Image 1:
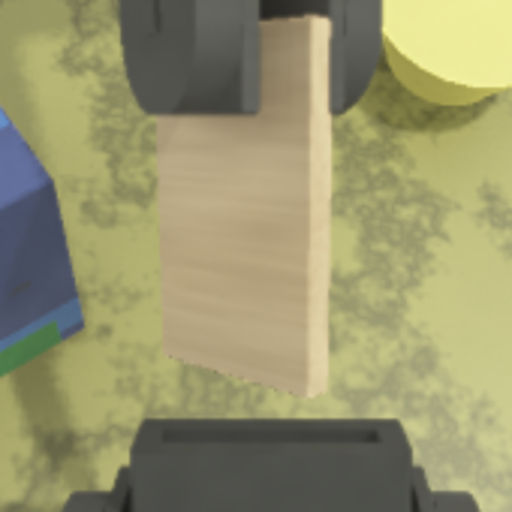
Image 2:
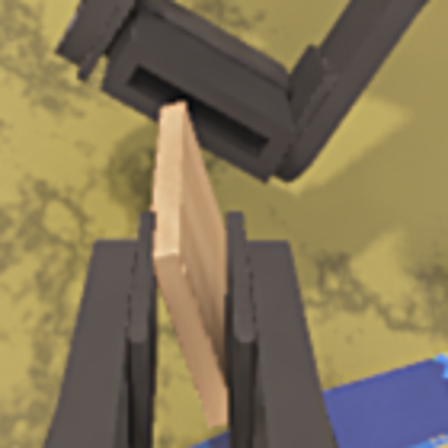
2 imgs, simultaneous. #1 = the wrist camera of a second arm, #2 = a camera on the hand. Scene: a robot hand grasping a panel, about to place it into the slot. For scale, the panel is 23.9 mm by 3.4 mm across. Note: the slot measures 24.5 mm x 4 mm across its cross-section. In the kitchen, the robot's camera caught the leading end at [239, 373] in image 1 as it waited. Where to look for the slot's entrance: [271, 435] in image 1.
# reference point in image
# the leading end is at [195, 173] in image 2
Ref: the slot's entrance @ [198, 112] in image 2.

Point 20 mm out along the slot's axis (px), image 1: [271, 261]
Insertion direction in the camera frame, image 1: [0.00, 0.97, 0.23]
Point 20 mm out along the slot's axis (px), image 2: [199, 172]
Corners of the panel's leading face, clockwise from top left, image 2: [161, 108], [183, 102], [226, 234], [205, 240]
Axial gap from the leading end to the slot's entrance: 0.0050 m
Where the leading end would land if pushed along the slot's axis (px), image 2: [195, 158]
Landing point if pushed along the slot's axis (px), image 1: [240, 412]

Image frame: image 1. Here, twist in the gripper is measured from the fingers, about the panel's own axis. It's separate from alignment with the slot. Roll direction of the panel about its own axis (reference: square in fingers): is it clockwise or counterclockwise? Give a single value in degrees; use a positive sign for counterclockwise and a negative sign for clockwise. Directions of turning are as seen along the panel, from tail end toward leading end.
+17

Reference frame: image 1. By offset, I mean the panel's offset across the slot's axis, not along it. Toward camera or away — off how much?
7.2 mm away from the camera.

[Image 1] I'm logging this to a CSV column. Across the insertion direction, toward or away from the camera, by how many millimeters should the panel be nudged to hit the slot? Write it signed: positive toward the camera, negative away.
7.2

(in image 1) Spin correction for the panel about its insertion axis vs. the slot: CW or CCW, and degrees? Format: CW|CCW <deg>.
CCW 42

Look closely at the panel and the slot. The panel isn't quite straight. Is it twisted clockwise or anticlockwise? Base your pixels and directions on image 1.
clockwise

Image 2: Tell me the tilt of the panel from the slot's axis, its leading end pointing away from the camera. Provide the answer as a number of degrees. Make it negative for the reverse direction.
0
